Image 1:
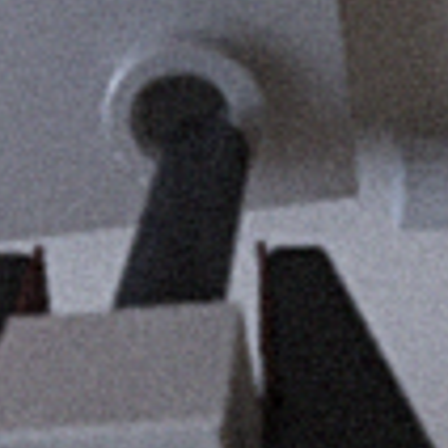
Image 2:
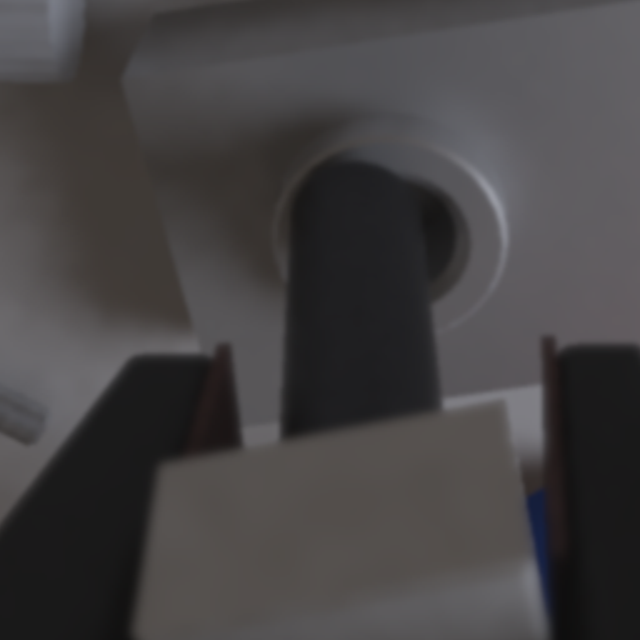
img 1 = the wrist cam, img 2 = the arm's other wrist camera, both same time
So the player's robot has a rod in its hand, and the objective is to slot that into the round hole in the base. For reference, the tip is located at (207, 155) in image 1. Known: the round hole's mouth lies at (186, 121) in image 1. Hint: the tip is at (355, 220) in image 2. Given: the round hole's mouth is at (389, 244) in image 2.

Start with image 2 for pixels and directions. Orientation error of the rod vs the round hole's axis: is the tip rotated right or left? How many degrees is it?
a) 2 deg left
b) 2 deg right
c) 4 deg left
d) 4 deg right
c

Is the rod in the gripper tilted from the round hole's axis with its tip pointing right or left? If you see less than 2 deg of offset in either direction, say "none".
left

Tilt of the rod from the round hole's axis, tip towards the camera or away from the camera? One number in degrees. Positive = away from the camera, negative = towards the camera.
1
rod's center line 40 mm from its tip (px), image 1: (150, 386)
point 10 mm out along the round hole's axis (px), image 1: (181, 162)
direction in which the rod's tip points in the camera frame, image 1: [0.09, -0.47, 0.88]
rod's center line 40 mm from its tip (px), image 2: (366, 544)
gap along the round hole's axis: 2.1 mm
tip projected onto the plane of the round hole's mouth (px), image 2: (357, 208)
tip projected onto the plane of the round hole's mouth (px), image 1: (207, 146)

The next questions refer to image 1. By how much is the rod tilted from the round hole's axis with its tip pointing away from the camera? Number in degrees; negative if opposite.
-1
